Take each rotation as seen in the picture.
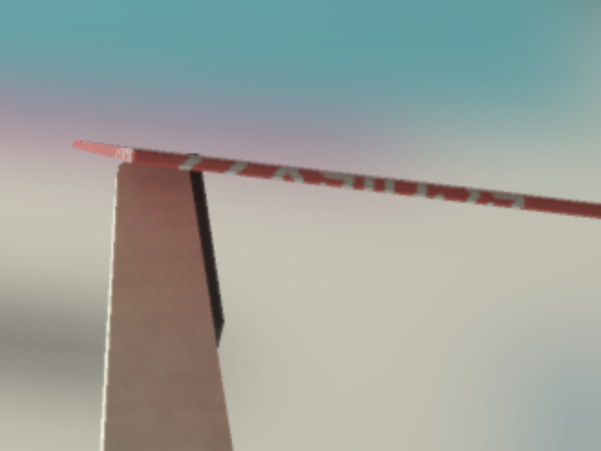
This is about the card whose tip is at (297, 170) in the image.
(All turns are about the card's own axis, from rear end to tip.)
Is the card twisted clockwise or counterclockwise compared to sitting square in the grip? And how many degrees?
Clockwise, 8 degrees
